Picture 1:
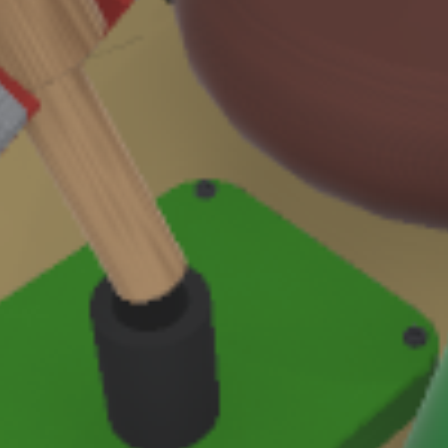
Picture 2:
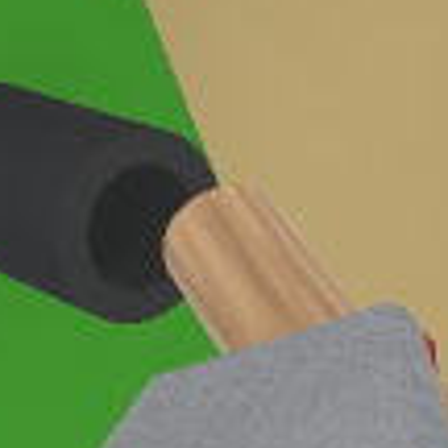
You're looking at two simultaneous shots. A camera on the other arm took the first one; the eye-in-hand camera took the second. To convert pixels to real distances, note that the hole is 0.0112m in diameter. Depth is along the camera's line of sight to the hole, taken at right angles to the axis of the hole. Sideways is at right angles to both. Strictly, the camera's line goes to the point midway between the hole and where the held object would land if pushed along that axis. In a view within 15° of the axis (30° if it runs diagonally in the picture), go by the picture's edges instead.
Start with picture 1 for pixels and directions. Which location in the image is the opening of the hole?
[150, 301]
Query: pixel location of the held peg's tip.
[155, 282]
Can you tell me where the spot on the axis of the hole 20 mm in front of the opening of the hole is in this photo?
[137, 199]
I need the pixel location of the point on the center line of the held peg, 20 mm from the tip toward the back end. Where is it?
[91, 166]
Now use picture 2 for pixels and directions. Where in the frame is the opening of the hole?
[141, 226]
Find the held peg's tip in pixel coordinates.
[218, 232]
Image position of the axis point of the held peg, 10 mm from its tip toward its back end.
[263, 296]
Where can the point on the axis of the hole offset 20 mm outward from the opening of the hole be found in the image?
[301, 281]
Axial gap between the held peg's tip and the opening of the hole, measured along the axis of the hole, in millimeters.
6.7 mm
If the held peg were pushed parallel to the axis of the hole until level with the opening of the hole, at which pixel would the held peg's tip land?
[168, 215]
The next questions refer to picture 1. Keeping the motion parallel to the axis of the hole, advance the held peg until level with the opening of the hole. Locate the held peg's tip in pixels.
[159, 315]
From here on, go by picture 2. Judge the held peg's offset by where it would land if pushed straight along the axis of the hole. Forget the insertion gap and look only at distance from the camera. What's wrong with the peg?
Too far from the camera.
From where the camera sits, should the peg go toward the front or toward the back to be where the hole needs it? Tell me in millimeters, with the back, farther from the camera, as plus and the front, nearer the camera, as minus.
-2.5 mm
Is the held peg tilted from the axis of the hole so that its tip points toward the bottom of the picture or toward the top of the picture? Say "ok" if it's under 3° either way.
up
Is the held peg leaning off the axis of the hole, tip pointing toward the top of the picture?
yes
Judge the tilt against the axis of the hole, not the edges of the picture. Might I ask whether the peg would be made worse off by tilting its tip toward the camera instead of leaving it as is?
No
